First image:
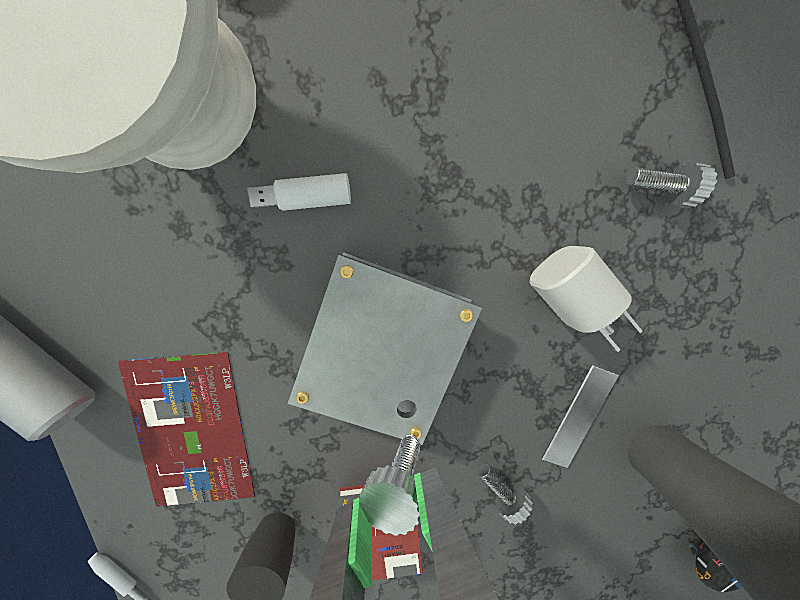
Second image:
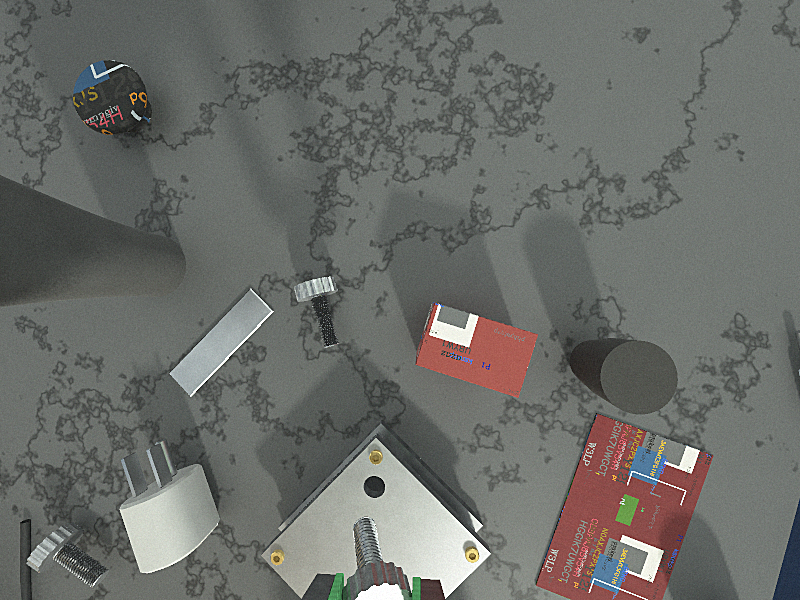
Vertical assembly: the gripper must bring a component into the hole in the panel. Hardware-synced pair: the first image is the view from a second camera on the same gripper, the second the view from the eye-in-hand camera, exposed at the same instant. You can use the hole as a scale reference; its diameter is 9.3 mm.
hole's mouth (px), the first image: [406, 409]
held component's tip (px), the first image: [411, 443]
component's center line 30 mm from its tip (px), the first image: [389, 506]
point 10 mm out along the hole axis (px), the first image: [408, 421]
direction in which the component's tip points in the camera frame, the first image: [0.26, -0.22, 0.94]
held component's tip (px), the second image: [364, 526]
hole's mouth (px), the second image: [374, 486]
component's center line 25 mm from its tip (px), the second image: [375, 595]
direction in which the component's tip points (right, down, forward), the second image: [-0.22, -0.08, 0.97]
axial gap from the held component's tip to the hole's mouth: 24.9 mm
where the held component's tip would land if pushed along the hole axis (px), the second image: [374, 486]
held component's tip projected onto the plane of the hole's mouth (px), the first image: [406, 409]
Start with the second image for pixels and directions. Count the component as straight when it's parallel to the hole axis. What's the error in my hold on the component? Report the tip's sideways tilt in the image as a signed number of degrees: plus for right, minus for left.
-18°
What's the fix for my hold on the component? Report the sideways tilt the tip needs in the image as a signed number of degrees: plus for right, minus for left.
18°
